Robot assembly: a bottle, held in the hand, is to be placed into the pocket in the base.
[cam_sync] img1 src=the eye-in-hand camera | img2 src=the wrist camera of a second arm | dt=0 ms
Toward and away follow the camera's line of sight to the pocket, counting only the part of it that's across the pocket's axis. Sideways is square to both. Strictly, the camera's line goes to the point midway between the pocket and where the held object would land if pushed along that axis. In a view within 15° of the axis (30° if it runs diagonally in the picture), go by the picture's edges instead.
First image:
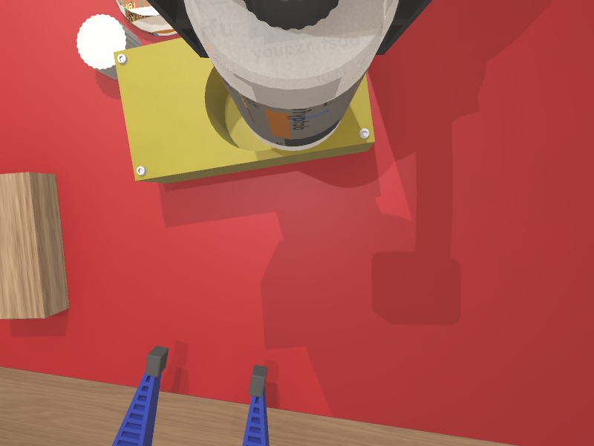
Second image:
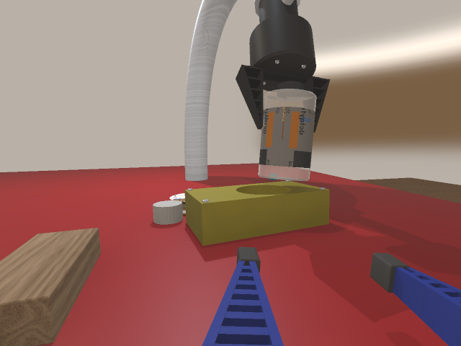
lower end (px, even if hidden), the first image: [292, 97]
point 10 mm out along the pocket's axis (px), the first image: [252, 91]
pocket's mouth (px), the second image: [263, 189]
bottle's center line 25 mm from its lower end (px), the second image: [284, 157]
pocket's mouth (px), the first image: [256, 96]
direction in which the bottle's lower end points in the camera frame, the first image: [0.00, -0.03, 1.00]
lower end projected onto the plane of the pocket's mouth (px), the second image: [283, 188]
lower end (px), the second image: [283, 178]
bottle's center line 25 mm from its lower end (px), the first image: [292, 80]
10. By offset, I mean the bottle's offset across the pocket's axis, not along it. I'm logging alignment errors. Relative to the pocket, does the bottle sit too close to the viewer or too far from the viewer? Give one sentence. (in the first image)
It sits too close to the viewer.
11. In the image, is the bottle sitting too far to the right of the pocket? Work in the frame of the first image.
Yes
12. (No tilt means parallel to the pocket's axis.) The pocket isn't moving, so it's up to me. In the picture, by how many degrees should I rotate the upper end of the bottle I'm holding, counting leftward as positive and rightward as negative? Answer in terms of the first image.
6.4°
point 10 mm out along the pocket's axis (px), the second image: [263, 180]
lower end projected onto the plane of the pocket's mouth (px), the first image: [295, 104]
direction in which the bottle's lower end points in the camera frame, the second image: [-0.07, 1.00, 0.05]
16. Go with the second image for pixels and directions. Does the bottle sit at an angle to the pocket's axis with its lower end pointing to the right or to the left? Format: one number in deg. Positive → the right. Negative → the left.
-4.8
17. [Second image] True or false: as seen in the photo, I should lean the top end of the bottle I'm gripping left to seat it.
True
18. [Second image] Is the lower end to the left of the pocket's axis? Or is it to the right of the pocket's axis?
right
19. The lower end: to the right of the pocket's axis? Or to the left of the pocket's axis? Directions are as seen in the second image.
right
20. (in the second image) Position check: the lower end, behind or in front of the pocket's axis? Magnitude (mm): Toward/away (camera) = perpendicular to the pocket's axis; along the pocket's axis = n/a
behind, 4 mm
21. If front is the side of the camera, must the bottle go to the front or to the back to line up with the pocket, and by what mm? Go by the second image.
To the front, 4 mm.
